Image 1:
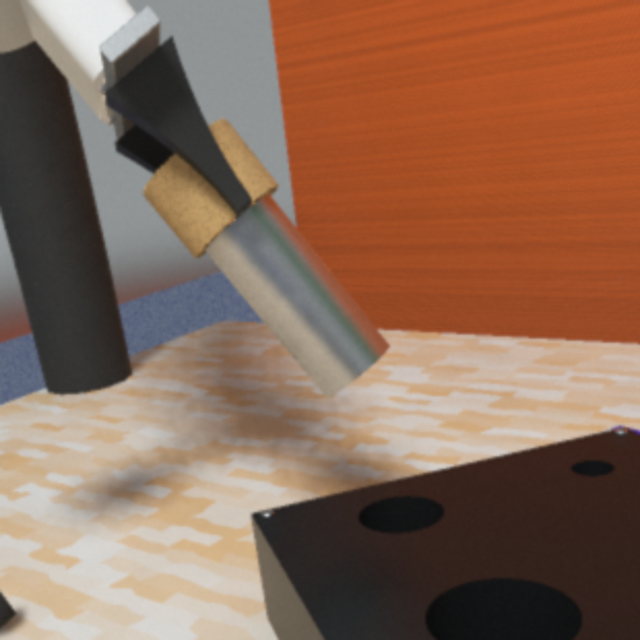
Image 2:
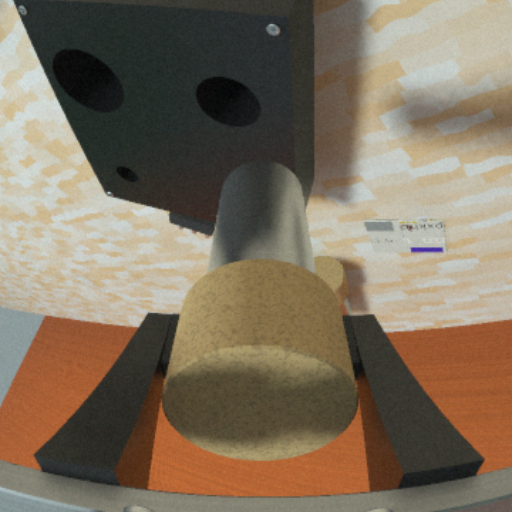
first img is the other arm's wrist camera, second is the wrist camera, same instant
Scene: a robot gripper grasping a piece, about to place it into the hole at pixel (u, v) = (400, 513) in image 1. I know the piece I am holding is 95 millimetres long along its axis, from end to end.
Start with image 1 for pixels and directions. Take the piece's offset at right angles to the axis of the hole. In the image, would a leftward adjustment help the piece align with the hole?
No
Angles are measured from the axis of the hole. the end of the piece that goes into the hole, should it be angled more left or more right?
left
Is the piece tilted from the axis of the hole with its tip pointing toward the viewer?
Yes
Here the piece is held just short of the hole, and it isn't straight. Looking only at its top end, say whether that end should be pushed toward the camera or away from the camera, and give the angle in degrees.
Toward the camera, 7°
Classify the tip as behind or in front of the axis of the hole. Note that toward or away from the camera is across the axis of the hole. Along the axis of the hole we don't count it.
Behind
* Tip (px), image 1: x=357, y=371
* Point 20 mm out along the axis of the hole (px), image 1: x=396, y=461
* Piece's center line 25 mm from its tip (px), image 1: x=313, y=317
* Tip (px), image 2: x=262, y=197
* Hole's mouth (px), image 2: x=227, y=102
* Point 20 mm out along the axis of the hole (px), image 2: x=212, y=136
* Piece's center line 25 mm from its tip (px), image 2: x=261, y=233
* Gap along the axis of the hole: 0.0456 m
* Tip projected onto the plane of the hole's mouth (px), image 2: x=291, y=109
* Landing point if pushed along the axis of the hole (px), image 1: x=369, y=486
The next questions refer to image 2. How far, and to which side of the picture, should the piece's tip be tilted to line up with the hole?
5° to the right
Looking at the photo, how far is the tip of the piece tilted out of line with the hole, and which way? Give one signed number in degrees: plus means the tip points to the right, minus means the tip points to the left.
-5°
